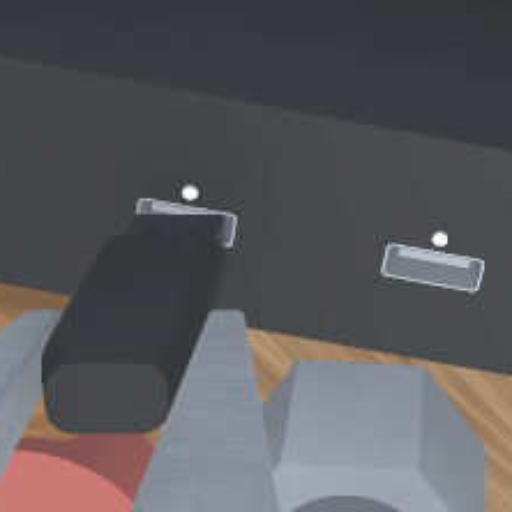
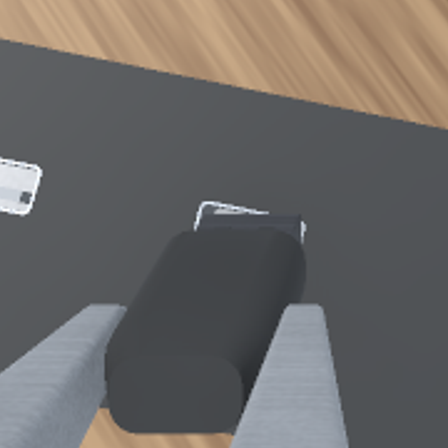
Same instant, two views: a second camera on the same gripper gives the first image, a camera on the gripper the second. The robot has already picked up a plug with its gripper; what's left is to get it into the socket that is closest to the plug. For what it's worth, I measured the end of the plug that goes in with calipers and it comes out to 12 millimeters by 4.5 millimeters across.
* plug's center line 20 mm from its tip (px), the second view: (220, 298)
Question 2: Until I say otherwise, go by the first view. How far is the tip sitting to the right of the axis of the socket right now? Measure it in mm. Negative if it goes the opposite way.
0
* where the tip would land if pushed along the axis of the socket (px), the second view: (253, 231)
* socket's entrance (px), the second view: (248, 235)
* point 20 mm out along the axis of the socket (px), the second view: (228, 229)
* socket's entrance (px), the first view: (185, 222)
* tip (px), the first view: (179, 230)
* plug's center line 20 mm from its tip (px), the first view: (149, 299)
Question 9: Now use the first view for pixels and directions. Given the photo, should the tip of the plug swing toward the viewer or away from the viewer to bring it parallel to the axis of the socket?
toward
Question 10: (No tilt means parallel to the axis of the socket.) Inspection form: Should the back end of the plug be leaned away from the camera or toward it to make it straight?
The back end should be leaned 22° away from the camera.
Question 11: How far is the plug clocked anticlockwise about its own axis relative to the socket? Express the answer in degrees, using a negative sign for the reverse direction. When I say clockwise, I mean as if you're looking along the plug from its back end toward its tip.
11
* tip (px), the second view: (252, 231)
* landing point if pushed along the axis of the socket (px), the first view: (181, 224)
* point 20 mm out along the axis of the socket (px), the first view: (150, 345)
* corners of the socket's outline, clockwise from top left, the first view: (140, 198), (235, 216), (230, 245), (136, 228)
